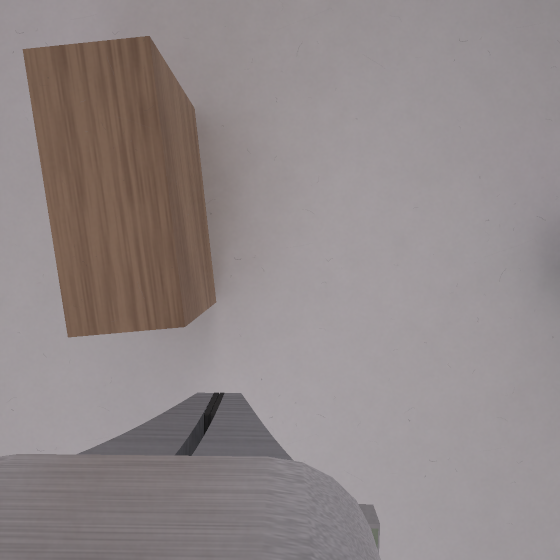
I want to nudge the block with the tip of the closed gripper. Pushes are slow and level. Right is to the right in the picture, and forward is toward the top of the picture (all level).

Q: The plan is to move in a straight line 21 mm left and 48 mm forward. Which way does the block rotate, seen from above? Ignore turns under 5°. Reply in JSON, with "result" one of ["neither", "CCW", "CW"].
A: {"result": "neither"}

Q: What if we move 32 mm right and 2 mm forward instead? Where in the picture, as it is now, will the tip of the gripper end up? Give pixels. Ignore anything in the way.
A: (297, 406)

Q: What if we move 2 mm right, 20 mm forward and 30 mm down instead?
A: (235, 342)

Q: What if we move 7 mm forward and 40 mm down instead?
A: (234, 360)

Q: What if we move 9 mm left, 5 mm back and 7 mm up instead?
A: (192, 431)
